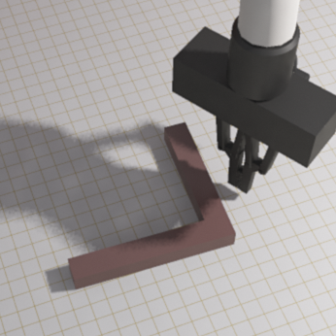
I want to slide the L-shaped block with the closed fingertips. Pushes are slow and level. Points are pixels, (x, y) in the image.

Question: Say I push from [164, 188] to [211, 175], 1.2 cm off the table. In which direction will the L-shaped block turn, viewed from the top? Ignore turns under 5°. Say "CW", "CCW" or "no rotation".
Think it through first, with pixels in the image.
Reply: In the image, it goes mostly right.
The center of mass is at [171, 217].
The push's line passes above the center of mass.
Pushing right, above the center of mass, turns it clockwise.
Answer: CW
